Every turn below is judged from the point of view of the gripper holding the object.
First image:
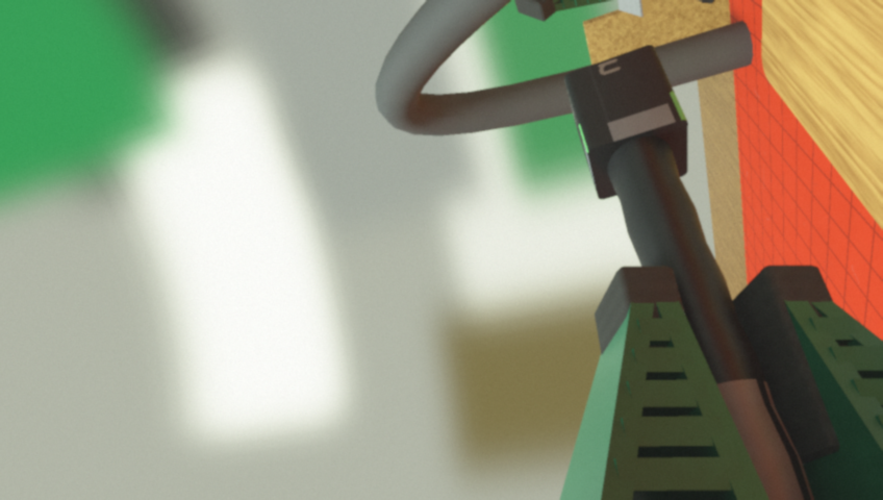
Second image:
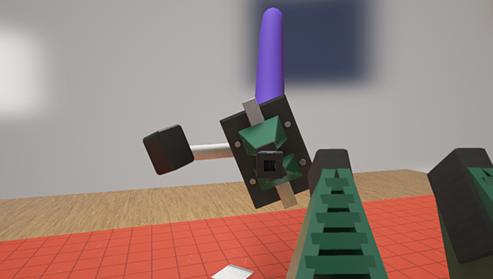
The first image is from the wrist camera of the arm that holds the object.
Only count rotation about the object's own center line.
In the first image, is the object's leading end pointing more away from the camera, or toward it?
Away

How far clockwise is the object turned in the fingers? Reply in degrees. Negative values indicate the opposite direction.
-21
